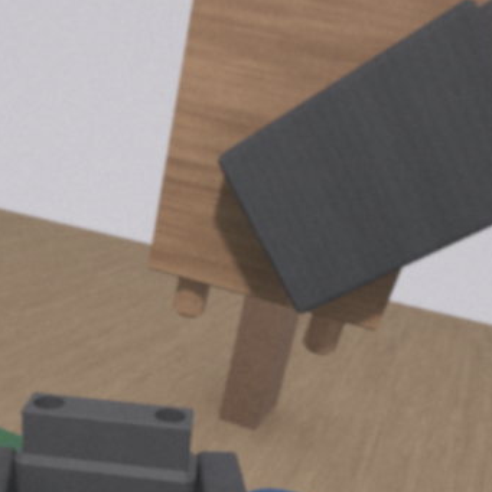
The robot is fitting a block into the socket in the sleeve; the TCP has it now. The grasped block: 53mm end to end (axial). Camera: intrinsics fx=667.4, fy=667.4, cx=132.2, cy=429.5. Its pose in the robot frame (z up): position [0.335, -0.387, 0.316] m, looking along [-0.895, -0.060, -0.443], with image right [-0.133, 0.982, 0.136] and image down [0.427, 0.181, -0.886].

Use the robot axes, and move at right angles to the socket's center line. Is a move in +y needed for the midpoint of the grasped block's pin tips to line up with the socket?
No
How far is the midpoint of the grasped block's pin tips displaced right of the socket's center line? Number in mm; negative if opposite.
23.2
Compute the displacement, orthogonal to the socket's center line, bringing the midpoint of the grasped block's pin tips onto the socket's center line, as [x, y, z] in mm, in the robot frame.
[0.1, -23.1, -1.9]
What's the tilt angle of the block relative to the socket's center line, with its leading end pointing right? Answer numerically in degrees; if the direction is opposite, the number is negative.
-6
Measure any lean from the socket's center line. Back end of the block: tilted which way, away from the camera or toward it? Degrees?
Toward the camera, 9°
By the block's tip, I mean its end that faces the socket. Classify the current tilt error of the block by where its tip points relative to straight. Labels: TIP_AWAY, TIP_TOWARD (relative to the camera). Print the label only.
TIP_AWAY
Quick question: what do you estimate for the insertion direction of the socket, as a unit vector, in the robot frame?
[-0.02, 0.08, -1.00]
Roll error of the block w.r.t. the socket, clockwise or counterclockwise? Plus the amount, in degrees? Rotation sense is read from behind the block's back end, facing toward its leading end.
Clockwise, 10°
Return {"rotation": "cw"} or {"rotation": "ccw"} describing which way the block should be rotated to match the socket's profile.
{"rotation": "ccw"}
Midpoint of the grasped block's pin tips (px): [251, 329]
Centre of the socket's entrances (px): [109, 408]
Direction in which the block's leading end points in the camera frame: [-0.14, 0.79, 0.60]
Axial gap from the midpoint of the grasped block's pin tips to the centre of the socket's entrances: 17.1 mm
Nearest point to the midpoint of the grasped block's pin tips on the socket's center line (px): [112, 317]
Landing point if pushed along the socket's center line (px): [238, 422]
